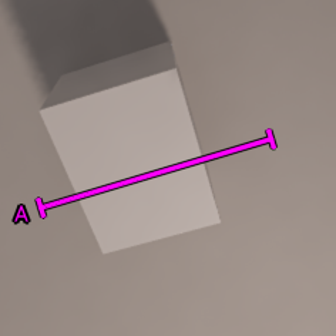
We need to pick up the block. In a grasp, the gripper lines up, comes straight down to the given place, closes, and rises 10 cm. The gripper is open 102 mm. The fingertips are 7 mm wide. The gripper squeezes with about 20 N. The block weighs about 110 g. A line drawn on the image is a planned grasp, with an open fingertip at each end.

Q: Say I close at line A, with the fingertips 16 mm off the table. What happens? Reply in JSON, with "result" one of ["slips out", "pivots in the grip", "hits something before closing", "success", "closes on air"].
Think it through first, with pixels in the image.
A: Open fingertips: (40, 207) and (271, 139)
Way in: clear.
The fingers overlap it by 29 mm from their tips.
Width at the pads: 46 mm
Once gripped, the pads press on it head-on.
Weight: about 110 g
Center of mass: (137, 145), 17 mm horizontally from the middle of where it's gripped
The pads can hold that.
Answer: {"result": "success"}
